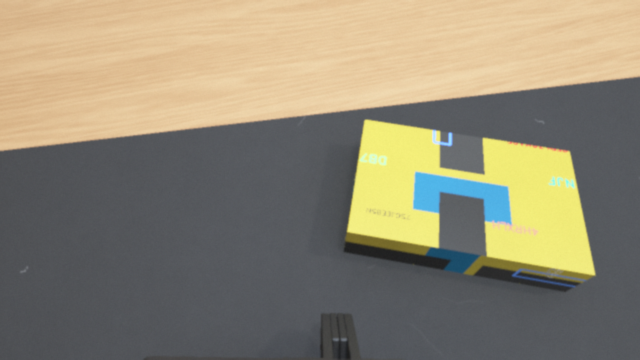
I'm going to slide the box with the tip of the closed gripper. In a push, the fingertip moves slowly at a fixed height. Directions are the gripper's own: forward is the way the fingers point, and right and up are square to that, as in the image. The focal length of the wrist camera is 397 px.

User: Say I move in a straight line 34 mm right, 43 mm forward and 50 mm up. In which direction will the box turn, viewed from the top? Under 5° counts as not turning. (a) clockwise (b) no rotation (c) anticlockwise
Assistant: a

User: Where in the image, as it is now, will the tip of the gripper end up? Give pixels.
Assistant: (408, 180)

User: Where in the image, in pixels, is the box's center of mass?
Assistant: (459, 200)
